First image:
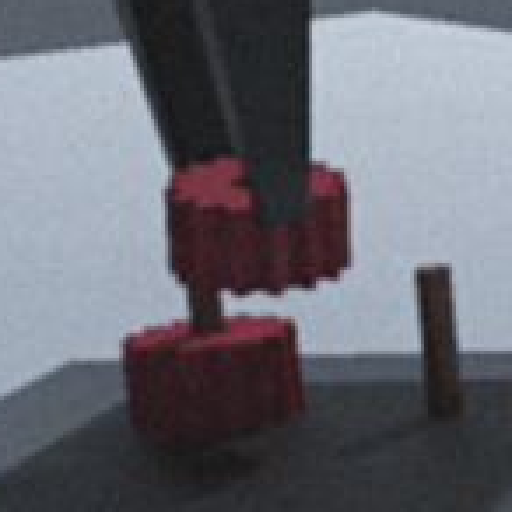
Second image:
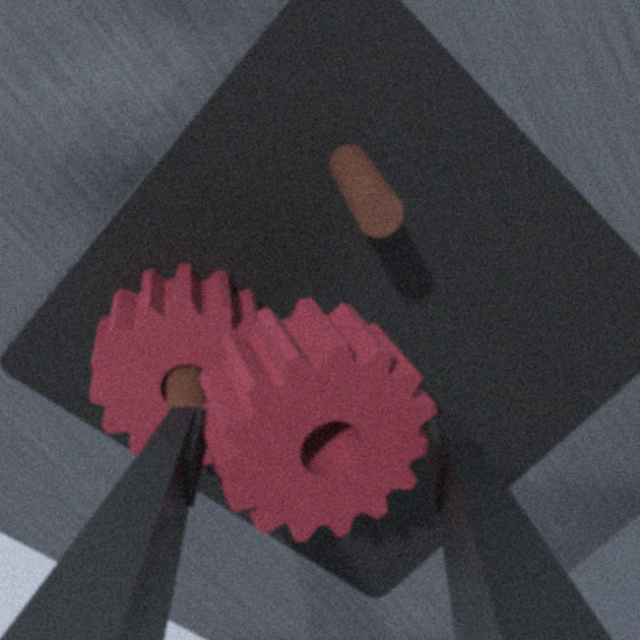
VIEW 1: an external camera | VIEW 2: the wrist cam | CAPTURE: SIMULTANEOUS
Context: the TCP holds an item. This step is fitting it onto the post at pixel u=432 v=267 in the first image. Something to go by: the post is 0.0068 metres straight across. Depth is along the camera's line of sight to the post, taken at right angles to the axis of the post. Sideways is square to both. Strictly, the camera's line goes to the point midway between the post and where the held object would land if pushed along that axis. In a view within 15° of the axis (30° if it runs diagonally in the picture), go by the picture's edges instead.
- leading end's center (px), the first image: [260, 267]
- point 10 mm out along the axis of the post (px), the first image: [426, 210]
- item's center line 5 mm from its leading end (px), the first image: [258, 239]
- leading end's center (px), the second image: [298, 394]
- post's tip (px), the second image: [380, 214]
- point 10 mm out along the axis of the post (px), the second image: [395, 238]
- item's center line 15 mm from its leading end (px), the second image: [329, 446]
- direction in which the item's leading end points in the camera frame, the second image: [-0.30, -0.48, 0.82]
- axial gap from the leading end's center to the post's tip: 3 mm
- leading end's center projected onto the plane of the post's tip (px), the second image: [296, 385]
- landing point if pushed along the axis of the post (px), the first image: [261, 283]
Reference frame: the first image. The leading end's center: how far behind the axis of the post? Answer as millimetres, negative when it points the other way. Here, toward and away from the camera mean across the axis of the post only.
+1
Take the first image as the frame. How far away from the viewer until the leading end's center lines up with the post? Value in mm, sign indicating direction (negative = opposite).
-1
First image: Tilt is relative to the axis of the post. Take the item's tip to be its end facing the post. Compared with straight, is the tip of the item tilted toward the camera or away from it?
The tip is tilted 9° away from the camera.
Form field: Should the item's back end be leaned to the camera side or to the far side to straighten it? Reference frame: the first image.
The back end should be leaned 9° to the far side.
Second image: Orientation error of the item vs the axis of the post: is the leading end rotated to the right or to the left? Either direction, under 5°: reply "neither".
left
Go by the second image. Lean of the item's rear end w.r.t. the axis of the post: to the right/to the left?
right
